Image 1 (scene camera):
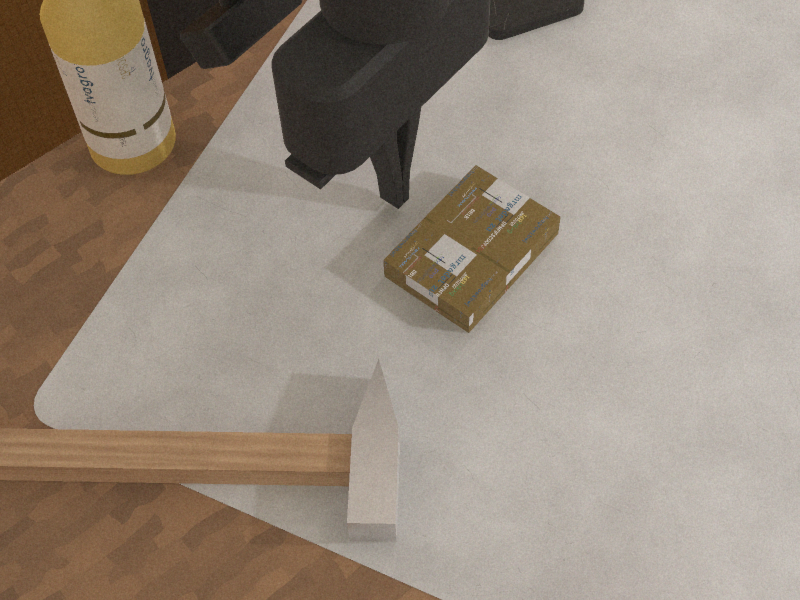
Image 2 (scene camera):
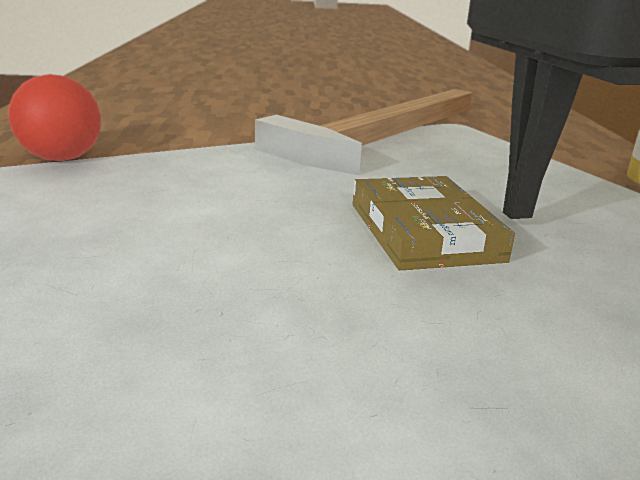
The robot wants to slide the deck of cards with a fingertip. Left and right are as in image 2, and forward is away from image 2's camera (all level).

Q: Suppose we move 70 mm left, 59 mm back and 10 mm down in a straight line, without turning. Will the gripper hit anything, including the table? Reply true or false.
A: true
